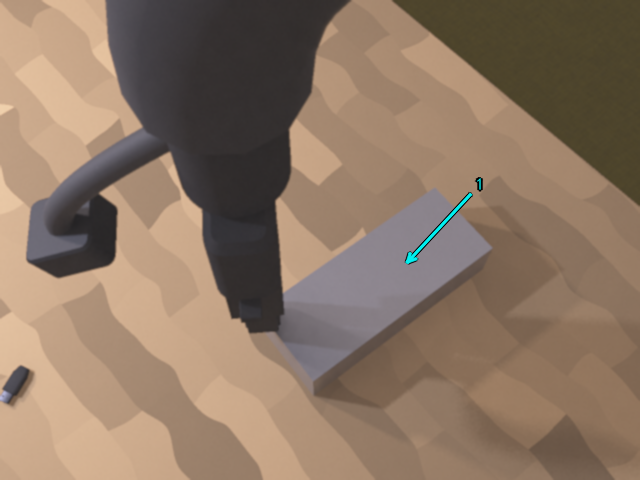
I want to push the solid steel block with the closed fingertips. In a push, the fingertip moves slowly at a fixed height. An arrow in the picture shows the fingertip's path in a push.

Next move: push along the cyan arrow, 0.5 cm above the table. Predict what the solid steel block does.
It slides along with almost no turn.
